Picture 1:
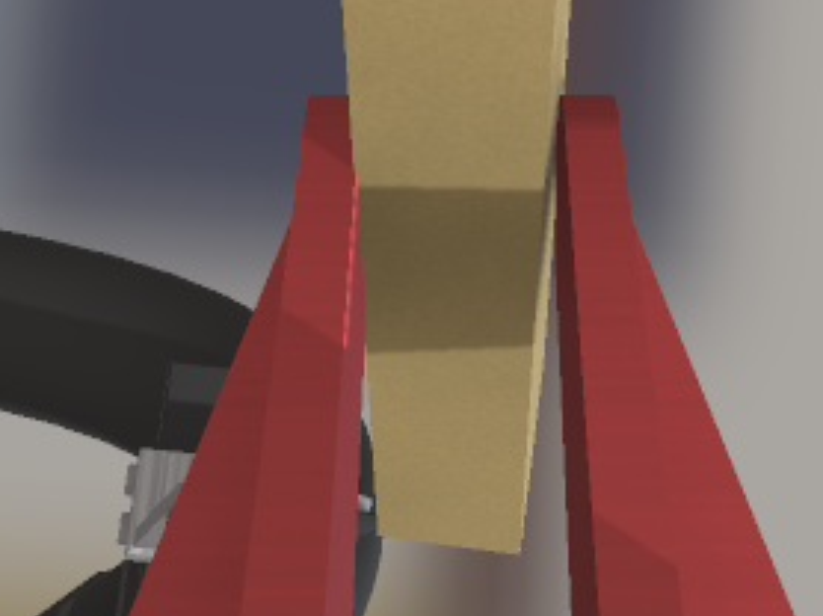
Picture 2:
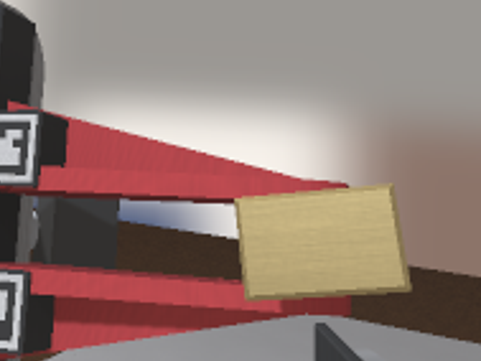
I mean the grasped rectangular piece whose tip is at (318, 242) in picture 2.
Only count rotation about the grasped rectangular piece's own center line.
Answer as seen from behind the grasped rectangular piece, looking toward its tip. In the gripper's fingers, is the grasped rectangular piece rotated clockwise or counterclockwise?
Clockwise
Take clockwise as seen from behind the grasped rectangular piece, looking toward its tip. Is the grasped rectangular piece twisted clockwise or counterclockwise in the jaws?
Clockwise
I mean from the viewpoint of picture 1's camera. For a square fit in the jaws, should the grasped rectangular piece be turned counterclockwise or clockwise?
Counterclockwise
